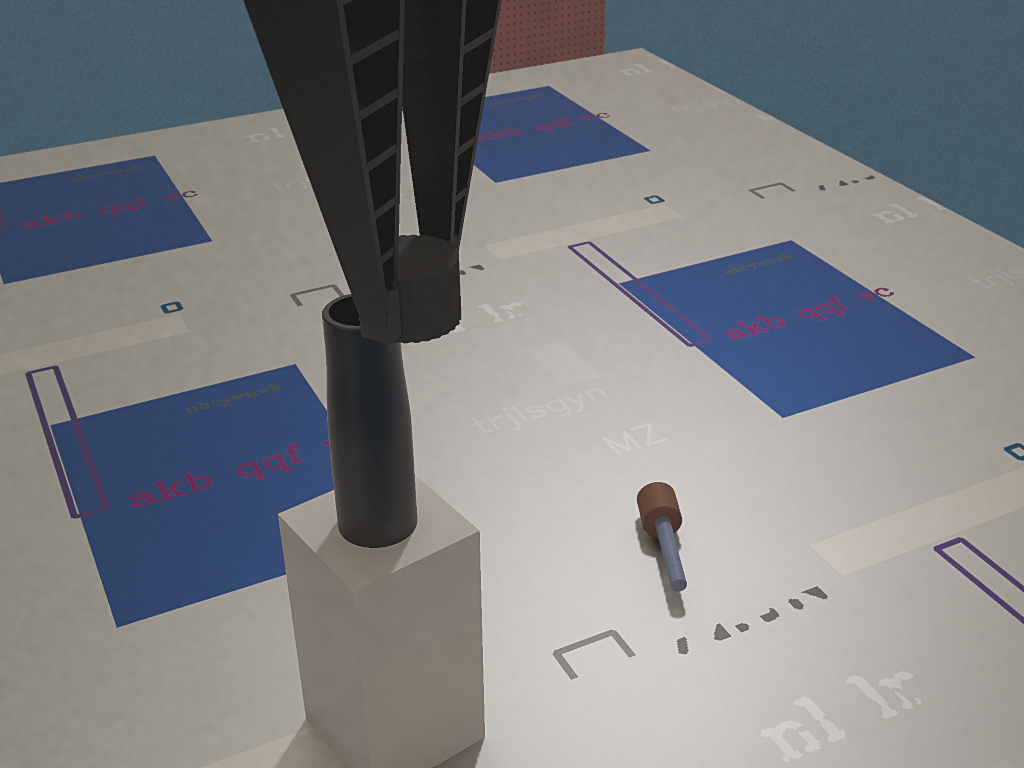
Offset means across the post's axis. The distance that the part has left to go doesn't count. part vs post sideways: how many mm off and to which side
15.5 mm, right

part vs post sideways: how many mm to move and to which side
15.5 mm, left

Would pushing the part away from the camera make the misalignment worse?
No
